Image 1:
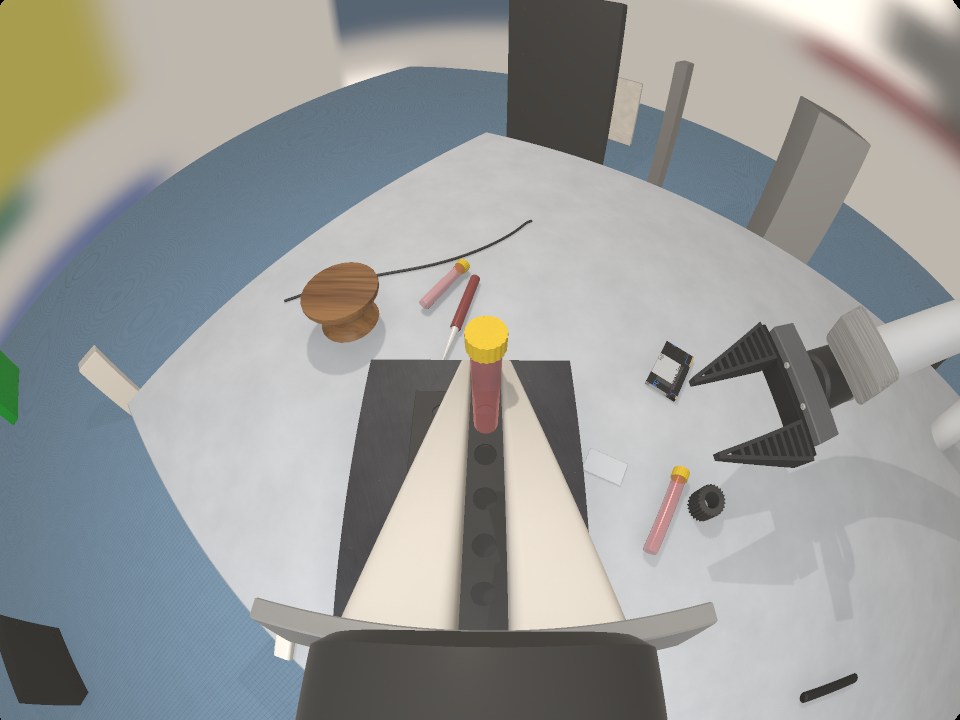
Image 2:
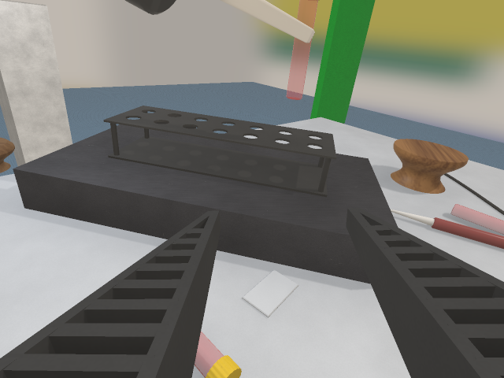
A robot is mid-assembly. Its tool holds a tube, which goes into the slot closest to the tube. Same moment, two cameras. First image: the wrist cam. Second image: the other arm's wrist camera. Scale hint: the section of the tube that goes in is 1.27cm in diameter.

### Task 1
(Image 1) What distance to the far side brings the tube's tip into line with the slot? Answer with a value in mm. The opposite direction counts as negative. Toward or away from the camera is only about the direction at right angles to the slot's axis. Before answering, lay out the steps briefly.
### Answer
Image 1: bottom at (485, 423), slot at (485, 454)
Image 2: bottom at (293, 98), slot at (282, 140)
Let g be the gap along the axis, d the offset away from image 1's camera, and s the offset to the right in image 1
s ≈ 0.1 mm
In image 1 it looks 16.6 mm out along the axis: 0.35 g + 0.94 d = 16.6
In image 2 it looks 34.8 mm out along the axis: 0.95 g - 0.02 d - 0.3 s = 34.8
Solving: g = 36.7 mm, d = 4.0 mm
Final answer: -4.0

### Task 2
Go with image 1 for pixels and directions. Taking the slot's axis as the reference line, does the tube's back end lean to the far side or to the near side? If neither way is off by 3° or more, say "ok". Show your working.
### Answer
Bottom at (485, 423)
50 mm back along its center line: (486, 372)
If it were straight, that would be at (486, 372)
The difference has a component of 0.9 px to the near side
At about 2.01 px/mm, that's 0.9 / 2.01 = 0.4 mm
Its back end leans asin(0.4 / 50) = 0° that way
Final answer: ok

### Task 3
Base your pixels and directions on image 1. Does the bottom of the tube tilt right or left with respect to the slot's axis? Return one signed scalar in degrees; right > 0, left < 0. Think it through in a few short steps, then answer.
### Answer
Bottom at (485, 423)
50 mm back along its center line: (486, 372)
If it were straight, that would be at (486, 372)
The difference has a component of 0.0 px right
At about 2.4 px/mm, that's 0.0 / 2.4 = 0.0 mm
Its back end leans asin(0.0 / 50) = 0° that way
Final answer: 0
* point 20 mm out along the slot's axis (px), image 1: (485, 442)
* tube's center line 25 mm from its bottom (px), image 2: (299, 65)
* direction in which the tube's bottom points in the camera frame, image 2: [-0.08, 0.89, 0.45]
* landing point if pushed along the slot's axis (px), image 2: (286, 141)
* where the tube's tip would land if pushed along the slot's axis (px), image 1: (485, 448)
